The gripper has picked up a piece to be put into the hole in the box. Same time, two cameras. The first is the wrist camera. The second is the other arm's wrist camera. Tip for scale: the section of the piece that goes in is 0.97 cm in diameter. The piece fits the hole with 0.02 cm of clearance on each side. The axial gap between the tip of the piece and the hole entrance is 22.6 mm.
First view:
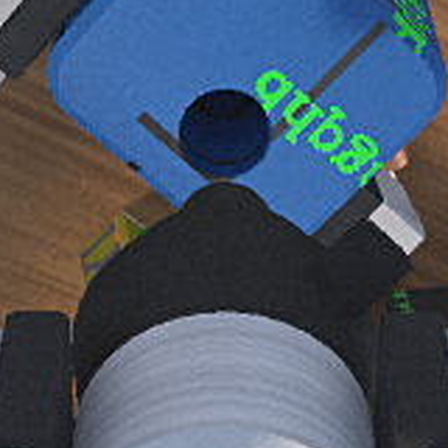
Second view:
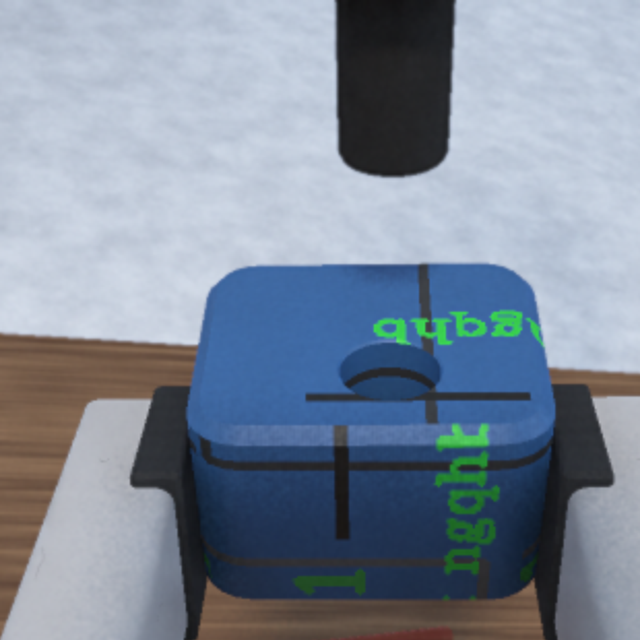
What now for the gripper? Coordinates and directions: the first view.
It's lined up and straight, so guide it straight in.
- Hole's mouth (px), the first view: (225, 134)
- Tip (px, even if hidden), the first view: (224, 225)
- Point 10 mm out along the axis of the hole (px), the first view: (224, 172)
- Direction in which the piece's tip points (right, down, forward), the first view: [0.03, -0.61, 0.79]
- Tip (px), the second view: (393, 153)
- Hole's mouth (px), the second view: (390, 368)
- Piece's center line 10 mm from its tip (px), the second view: (394, 37)
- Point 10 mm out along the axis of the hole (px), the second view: (391, 280)
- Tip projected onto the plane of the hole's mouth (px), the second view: (390, 368)
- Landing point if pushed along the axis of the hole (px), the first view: (225, 134)
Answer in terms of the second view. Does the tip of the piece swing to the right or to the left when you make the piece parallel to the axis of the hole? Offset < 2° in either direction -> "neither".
neither
